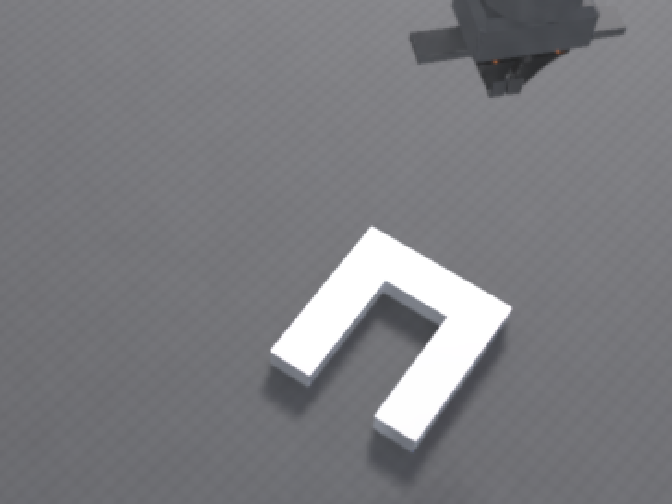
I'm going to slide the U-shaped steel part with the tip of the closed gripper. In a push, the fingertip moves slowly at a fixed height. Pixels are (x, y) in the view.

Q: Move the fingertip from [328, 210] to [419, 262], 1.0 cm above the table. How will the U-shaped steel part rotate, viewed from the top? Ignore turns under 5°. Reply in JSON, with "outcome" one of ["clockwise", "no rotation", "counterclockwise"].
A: {"outcome": "clockwise"}
